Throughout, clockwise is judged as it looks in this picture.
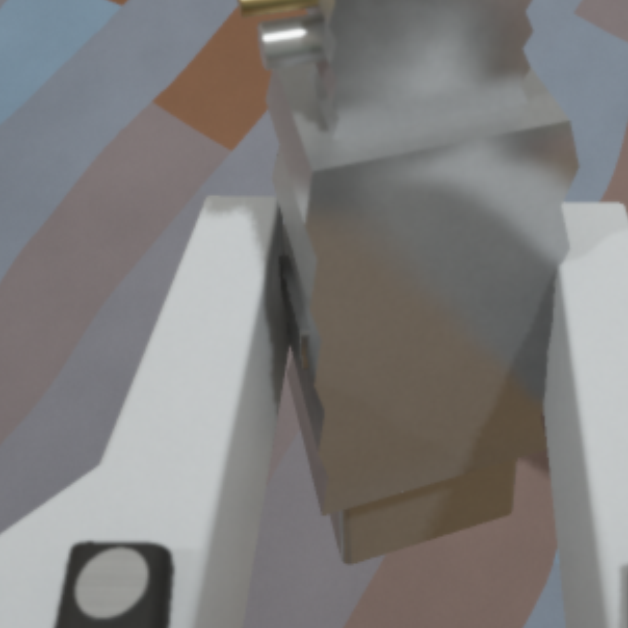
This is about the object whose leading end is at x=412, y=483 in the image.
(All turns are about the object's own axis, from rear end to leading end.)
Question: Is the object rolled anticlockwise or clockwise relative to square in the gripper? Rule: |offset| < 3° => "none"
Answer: Anticlockwise
